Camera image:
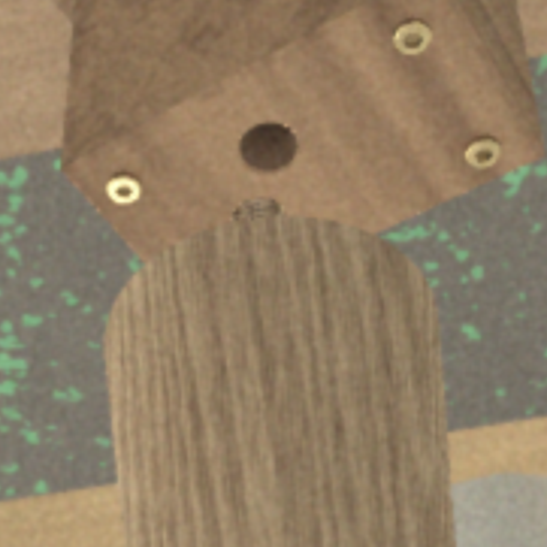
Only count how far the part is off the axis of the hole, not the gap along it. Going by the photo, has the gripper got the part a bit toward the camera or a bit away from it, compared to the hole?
A bit toward the camera, 3.0 mm.
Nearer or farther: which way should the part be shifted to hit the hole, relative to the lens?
Farther
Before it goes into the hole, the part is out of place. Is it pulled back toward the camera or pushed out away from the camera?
Pulled back
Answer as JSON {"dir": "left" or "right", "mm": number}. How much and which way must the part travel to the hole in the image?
{"dir": "right", "mm": 1.3}
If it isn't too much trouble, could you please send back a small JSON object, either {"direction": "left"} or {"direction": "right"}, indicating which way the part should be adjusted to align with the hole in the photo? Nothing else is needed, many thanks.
{"direction": "right"}
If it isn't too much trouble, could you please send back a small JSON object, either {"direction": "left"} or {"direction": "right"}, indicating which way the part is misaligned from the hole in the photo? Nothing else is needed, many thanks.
{"direction": "left"}
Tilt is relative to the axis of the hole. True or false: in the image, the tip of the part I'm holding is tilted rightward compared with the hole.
False
